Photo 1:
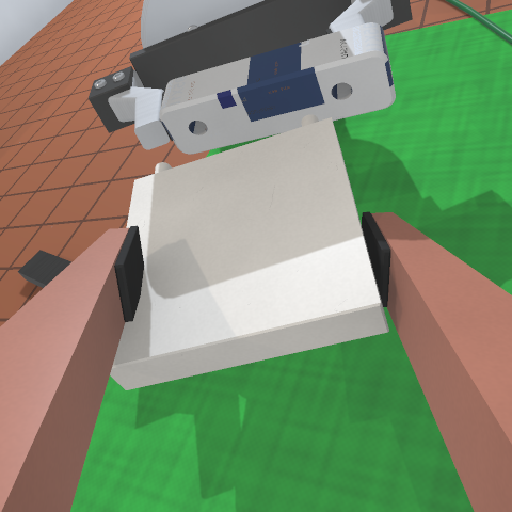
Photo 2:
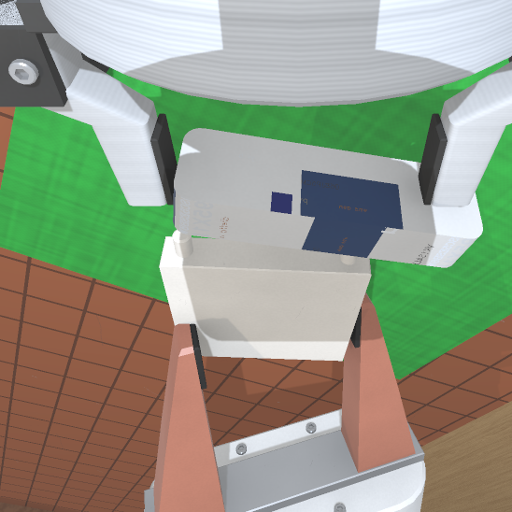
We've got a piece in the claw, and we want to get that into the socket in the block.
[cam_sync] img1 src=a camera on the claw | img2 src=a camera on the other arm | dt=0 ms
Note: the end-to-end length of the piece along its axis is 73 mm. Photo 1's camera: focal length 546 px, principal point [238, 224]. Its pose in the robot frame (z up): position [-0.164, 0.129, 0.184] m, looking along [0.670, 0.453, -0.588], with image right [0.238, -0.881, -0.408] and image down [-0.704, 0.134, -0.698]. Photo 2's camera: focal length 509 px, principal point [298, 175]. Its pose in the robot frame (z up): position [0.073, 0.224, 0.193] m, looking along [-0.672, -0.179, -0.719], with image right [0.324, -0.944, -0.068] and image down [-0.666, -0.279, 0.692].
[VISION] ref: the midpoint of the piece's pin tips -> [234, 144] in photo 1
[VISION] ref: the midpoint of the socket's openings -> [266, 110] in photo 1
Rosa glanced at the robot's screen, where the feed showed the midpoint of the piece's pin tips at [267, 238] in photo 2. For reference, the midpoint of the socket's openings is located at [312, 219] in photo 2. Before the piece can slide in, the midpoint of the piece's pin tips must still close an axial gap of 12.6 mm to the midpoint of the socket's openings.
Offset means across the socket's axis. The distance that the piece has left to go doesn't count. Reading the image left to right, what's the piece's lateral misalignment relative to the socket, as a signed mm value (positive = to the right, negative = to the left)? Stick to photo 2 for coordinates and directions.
-9.5 mm
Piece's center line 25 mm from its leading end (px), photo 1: [236, 199]
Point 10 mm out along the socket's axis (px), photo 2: [304, 238]
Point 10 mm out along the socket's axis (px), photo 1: [265, 131]
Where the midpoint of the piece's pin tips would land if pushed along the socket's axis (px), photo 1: [237, 118]
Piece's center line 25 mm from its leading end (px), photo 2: [266, 283]
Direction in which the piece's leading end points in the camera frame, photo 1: [-0.03, -0.70, 0.72]
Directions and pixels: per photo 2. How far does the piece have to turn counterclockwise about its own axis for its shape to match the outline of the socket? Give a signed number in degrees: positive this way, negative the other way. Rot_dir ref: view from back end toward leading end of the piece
0.6
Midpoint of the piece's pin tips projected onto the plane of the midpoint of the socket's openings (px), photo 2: [275, 213]
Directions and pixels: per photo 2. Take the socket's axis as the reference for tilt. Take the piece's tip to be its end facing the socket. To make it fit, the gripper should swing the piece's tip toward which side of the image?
Right
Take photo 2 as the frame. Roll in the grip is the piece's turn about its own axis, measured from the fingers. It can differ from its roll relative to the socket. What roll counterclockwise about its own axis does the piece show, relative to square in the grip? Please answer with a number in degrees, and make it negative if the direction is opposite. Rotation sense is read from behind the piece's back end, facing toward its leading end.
17.1
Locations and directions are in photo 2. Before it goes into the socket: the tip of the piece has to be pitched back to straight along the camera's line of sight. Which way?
Toward the lens
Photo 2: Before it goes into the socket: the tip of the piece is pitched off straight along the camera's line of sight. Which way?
Away from the lens
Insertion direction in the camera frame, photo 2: [0.20, -0.60, -0.78]
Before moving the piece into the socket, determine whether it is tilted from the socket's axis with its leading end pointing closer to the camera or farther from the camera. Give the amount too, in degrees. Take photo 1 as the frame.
6.7° farther
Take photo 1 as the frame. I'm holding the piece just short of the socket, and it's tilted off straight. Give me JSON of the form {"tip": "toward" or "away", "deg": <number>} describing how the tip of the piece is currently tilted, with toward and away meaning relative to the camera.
{"tip": "away", "deg": 6.7}
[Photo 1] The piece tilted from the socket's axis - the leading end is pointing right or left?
Left
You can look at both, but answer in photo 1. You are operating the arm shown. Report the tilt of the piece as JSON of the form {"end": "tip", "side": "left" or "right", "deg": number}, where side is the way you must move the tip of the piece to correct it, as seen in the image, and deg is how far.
{"end": "tip", "side": "right", "deg": 5.7}
